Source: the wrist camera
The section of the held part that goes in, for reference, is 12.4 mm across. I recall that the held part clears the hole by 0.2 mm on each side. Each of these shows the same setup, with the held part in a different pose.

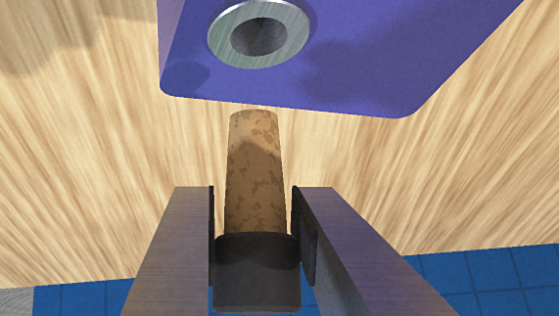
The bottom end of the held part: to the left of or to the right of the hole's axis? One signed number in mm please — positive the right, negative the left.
-3

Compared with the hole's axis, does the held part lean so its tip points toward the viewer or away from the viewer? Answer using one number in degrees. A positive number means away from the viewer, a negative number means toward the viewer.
-13

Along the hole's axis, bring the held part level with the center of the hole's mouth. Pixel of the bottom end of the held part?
(244, 45)

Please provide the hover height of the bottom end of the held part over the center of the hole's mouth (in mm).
19 mm

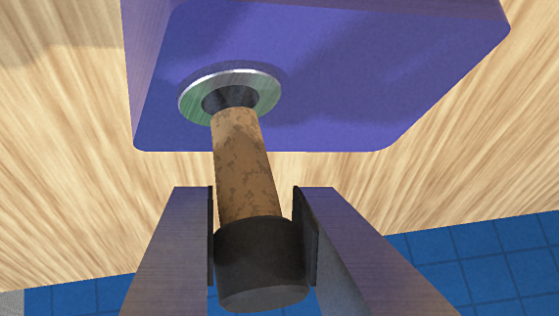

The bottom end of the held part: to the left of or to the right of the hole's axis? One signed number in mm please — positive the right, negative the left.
0

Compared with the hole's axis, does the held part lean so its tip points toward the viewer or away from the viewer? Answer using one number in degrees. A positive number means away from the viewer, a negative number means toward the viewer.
0

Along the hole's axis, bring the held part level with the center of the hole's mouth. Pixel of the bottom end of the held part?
(230, 101)

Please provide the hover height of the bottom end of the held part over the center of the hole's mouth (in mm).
5 mm

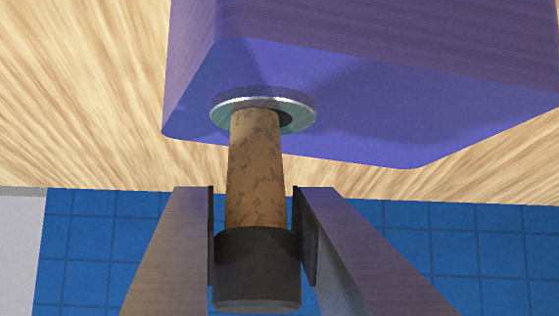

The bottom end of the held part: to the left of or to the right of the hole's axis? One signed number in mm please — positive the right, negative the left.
-2

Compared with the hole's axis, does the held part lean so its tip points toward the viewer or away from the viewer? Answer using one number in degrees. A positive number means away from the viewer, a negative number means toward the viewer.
2

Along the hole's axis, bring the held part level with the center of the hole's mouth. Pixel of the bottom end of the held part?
(254, 115)

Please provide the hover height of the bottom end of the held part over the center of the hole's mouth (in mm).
0 mm

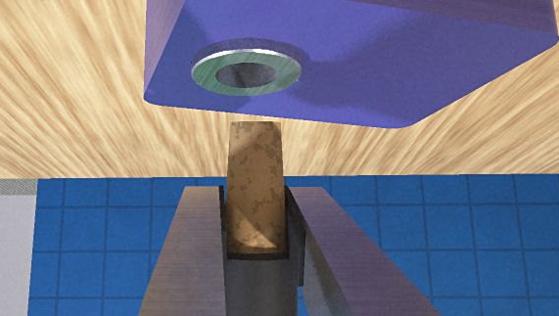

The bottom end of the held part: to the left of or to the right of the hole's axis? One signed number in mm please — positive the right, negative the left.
2

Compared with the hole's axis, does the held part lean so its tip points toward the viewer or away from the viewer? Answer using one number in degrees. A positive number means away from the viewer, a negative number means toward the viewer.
-17

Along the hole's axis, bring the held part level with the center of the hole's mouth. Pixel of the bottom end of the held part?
(254, 73)

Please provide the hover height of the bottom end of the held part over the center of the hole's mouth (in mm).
11 mm

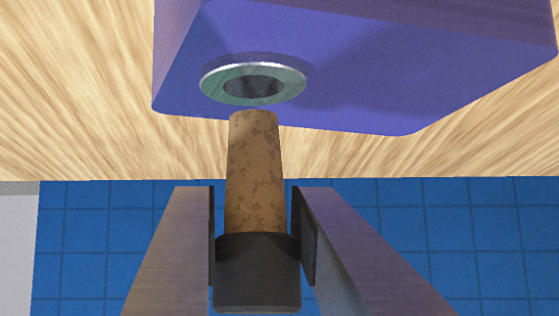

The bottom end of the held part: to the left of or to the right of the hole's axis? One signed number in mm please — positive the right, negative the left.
0

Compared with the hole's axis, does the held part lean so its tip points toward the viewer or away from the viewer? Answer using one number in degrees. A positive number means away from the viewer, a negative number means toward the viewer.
0

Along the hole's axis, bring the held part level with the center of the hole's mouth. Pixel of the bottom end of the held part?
(253, 87)

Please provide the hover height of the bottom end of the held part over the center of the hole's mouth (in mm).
7 mm

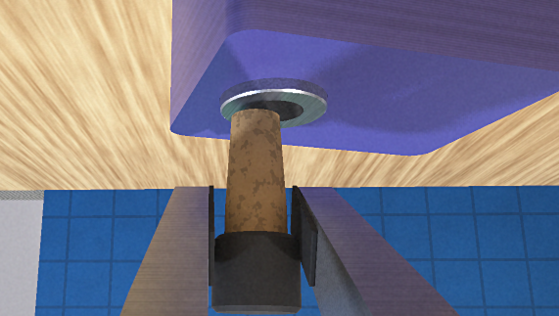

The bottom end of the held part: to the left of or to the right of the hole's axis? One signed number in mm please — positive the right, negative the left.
-4

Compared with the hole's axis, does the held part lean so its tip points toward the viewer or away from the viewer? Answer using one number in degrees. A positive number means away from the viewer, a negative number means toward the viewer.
0

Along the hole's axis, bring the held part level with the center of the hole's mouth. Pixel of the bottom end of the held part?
(255, 108)

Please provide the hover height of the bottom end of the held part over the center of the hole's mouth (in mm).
2 mm

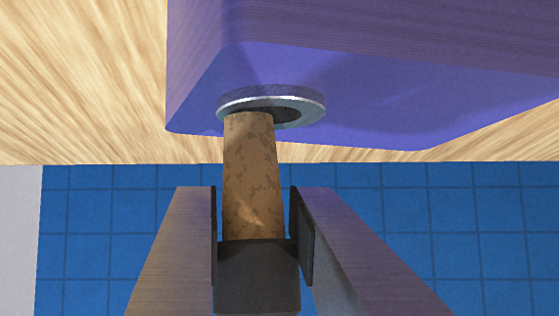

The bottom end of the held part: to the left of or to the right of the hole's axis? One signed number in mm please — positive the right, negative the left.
-5

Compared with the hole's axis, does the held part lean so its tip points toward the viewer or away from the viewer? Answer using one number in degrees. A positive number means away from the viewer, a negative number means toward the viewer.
-2

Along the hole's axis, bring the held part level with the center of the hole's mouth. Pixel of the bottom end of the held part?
(248, 114)

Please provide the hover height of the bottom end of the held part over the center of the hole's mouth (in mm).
1 mm

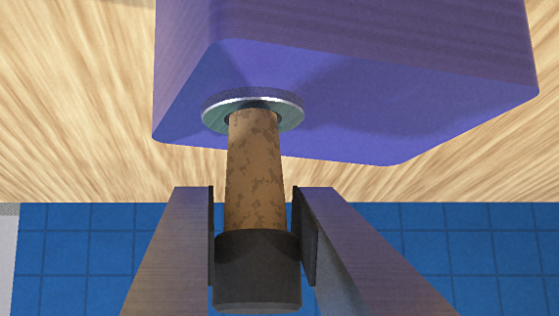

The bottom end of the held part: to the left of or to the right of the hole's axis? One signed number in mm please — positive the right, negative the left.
0

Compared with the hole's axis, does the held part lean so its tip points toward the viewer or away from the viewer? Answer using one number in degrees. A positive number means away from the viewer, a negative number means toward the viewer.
0

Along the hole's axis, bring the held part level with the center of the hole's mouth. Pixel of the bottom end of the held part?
(252, 108)

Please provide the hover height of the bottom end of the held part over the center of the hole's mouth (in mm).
2 mm
